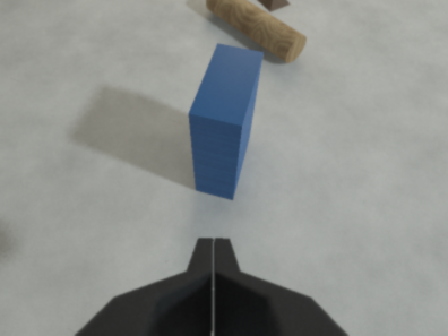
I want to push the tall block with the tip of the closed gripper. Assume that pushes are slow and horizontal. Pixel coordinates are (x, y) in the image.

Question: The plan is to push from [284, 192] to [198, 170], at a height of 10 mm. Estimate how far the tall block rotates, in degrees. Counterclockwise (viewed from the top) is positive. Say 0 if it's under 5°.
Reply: -57
